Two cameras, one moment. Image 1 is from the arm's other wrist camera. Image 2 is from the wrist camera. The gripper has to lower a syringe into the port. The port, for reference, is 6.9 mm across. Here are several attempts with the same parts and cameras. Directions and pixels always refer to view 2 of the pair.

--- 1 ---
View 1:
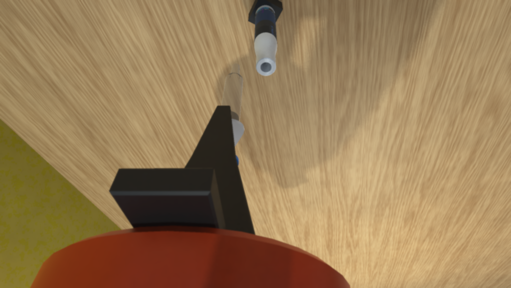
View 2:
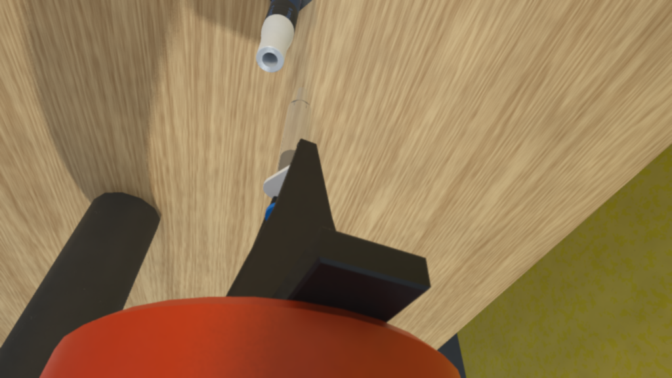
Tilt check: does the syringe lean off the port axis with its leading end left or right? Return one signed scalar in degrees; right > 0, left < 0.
0.0

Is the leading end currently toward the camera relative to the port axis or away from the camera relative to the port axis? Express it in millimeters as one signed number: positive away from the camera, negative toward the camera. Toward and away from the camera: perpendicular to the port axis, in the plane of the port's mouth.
7.2

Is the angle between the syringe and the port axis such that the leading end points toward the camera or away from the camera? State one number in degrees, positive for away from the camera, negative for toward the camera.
0.0

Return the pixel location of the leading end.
(302,91)

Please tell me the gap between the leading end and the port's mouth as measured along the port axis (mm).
6.6

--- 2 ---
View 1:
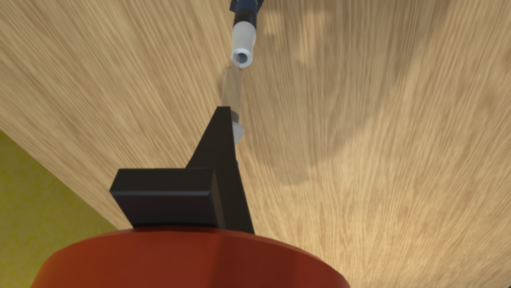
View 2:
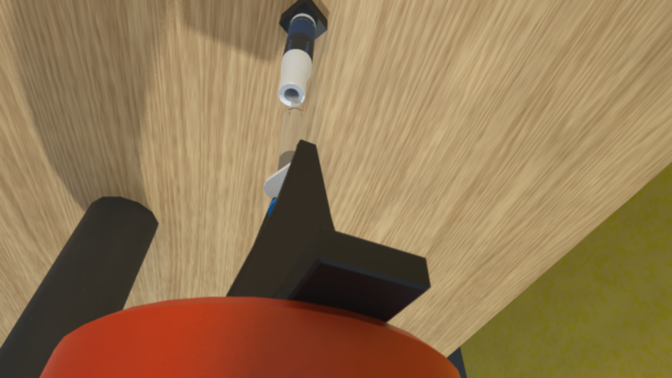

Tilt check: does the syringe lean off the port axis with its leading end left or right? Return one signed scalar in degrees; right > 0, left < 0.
-1.7

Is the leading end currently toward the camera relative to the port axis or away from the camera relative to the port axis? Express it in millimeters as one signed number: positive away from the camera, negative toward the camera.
2.2

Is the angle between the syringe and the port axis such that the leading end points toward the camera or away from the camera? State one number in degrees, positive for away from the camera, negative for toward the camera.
5.3

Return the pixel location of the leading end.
(296,102)

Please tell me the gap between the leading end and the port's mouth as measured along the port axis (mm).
1.6
